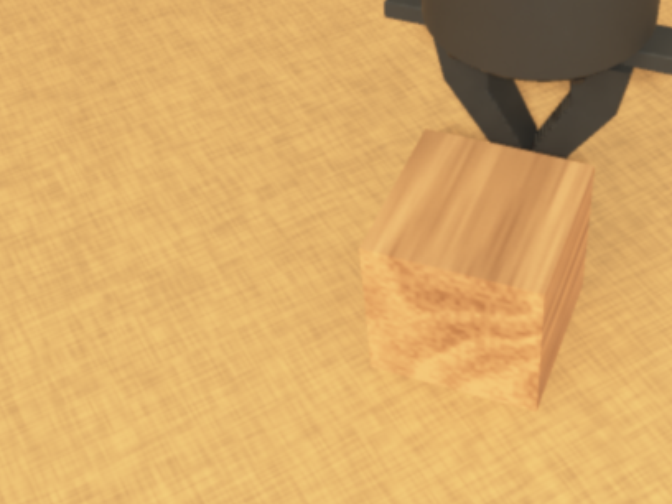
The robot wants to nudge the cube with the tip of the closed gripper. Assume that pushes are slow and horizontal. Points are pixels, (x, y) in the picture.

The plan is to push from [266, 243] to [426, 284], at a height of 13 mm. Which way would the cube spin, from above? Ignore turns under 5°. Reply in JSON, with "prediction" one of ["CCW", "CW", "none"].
{"prediction": "none"}
